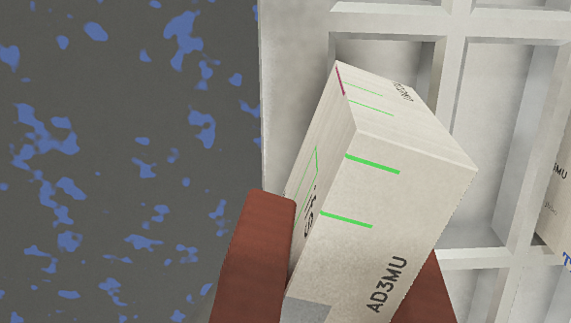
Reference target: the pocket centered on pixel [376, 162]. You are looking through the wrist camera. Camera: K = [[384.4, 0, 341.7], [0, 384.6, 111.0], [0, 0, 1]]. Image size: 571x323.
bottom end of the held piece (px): (327, 182)
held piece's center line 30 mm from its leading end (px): (336, 276)
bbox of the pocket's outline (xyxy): [326, 40, 438, 258]
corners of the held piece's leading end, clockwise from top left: (335, 59), (411, 87), (320, 279), (254, 263)
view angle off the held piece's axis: 32.3°
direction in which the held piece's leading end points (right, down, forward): [-0.09, -0.37, 0.92]
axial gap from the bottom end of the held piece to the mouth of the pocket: 7.7 mm
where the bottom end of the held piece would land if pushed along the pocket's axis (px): (324, 166)

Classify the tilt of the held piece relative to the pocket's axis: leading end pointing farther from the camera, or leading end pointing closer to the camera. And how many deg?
farther, 0.9°

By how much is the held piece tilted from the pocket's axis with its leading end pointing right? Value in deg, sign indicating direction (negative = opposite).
1.2

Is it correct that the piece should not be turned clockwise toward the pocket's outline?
Yes

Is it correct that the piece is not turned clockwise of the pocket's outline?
No
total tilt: 1.5°
